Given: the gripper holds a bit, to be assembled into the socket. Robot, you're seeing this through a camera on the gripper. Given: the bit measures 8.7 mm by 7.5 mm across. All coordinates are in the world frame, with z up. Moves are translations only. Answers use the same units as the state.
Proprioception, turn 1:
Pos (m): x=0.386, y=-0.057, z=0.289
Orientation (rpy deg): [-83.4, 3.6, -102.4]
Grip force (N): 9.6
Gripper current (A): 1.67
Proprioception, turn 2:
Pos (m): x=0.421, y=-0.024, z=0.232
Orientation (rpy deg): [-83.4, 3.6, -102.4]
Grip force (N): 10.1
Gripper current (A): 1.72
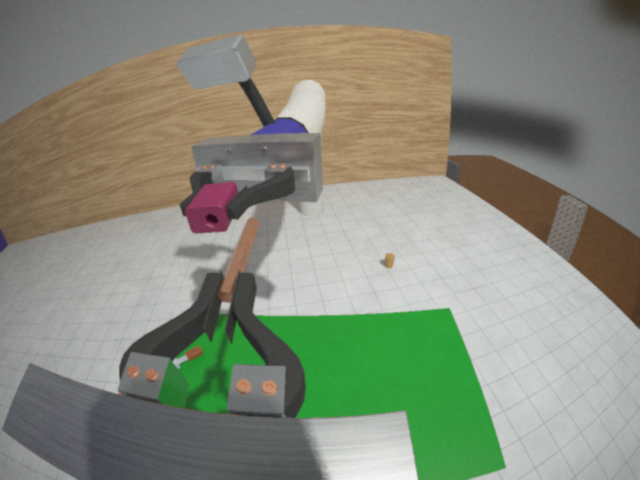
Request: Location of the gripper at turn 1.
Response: x=0.386, y=-0.057, z=0.289
